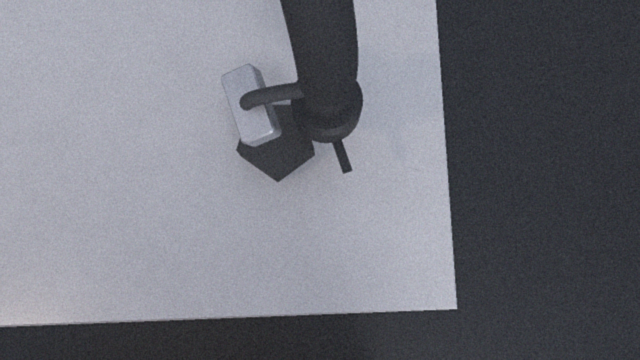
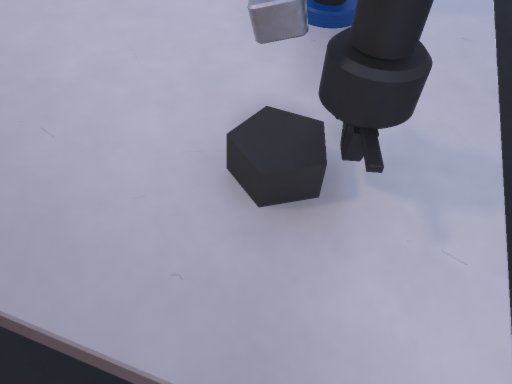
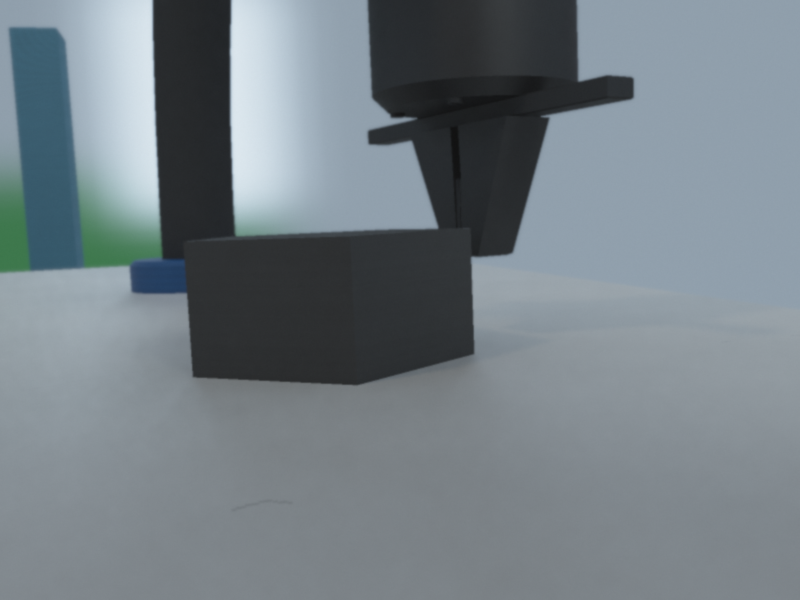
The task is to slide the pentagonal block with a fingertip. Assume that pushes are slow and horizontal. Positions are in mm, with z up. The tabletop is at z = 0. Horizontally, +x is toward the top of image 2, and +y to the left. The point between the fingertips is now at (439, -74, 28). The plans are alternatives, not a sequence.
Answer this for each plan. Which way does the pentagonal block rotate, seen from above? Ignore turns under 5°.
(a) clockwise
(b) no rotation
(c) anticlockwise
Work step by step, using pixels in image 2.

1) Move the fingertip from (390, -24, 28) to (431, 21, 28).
Center of mass: (278, 155)
Path: (291, 198) to (230, 156)
Looking along the push, its line passes 36 mm left of the center of mass.
Pushing on the left turns it clockwise.
Answer: a

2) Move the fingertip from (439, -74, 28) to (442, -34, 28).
Center of mass: (278, 155)
Path: (349, 153) to (300, 149)
Looking along the push, its line passes 1 mm left of the center of mass.
That leaves almost no lever to turn it.
Answer: b

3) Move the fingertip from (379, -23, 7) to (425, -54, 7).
Center of mass: (278, 155)
Path: (287, 227) to (322, 183)
Looking along the push, its line passes 40 mm right of the center of mass.
Pushing on the right turns it counterclockwise.
Answer: c

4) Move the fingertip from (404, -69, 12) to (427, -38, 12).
Center of mass: (278, 155)
Path: (345, 200) to (303, 176)
The line of the push goes through the center of mass.
That leaves almost no lever to turn it.
Answer: b

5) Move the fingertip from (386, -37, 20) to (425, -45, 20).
Center of mass: (278, 155)
Path: (308, 209) to (314, 171)
Looking along the push, its line passes 31 mm right of the center of mass.
Pushing on the right turns it counterclockwise.
Answer: c

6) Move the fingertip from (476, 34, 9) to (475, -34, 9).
Center of mass: (278, 155)
Path: (218, 137) to (295, 140)
Looking along the push, its line passes 32 mm left of the center of mass.
Pushing on the left turns it clockwise.
Answer: a

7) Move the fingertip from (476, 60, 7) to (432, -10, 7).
Center of mass: (278, 155)
Path: (188, 137) to (269, 175)
Looking along the push, its line passes 13 mm right of the center of mass.
Pushing on the right turns it counterclockwise.
Answer: c

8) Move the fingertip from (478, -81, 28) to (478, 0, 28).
Center of mass: (278, 155)
Path: (351, 123) to (257, 118)
Looking along the push, its line passes 35 mm right of the center of mass.
Pushing on the right turns it counterclockwise.
Answer: c
